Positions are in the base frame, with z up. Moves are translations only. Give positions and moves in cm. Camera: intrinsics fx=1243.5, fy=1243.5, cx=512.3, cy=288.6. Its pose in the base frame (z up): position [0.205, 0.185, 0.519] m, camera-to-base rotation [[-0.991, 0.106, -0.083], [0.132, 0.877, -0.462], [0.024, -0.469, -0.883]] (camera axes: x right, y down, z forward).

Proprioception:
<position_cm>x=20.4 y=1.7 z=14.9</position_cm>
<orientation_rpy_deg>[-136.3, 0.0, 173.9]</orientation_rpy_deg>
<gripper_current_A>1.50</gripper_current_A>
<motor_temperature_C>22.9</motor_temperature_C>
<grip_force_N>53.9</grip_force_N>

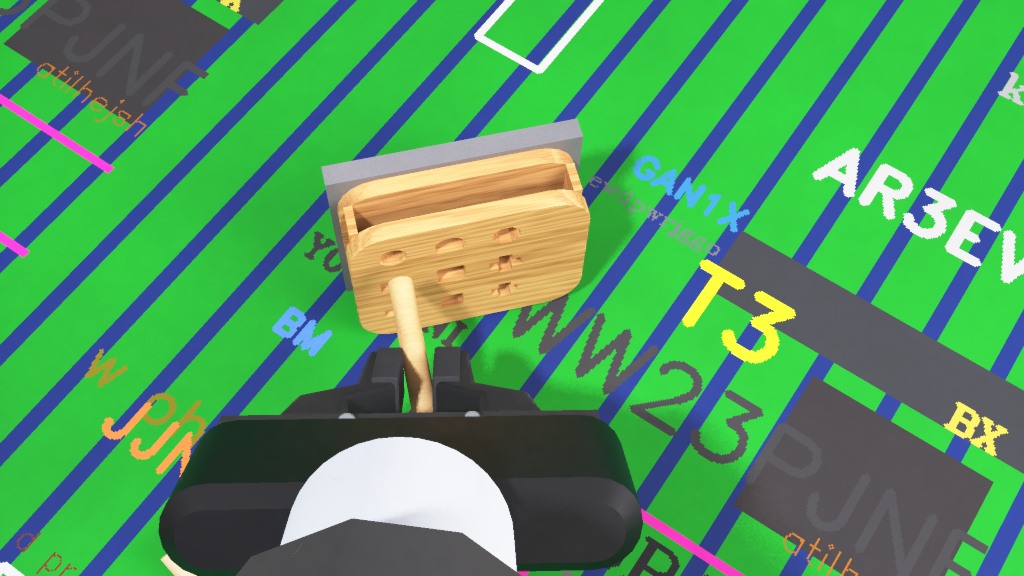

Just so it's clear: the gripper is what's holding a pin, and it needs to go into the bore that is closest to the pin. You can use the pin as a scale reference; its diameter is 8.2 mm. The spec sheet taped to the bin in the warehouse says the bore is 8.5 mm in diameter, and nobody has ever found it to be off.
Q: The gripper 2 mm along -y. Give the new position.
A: x=20.4 y=1.5 z=14.9
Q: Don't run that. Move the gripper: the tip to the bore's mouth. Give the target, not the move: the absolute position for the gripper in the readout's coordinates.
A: x=20.6 y=0.8 z=14.9
